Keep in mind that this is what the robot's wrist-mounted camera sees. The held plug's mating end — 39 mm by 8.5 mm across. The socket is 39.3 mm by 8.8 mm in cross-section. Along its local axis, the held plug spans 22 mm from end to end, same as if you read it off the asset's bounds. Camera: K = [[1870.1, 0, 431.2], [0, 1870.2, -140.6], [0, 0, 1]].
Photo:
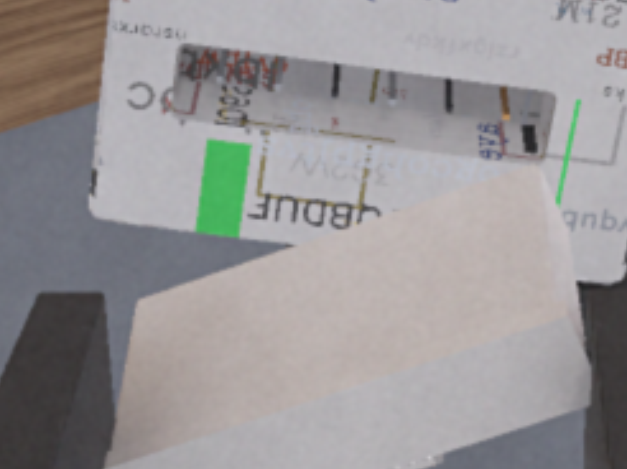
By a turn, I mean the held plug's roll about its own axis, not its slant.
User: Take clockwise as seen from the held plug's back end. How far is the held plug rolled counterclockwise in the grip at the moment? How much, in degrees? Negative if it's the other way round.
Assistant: 21.0
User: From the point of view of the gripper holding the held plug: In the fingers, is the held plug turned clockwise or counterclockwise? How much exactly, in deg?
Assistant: Counterclockwise, 21.0°
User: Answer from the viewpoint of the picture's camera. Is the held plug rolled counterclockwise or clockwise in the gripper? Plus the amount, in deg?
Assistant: Counterclockwise, 21.0°
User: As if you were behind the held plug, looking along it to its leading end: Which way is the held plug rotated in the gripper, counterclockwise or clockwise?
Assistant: Counterclockwise
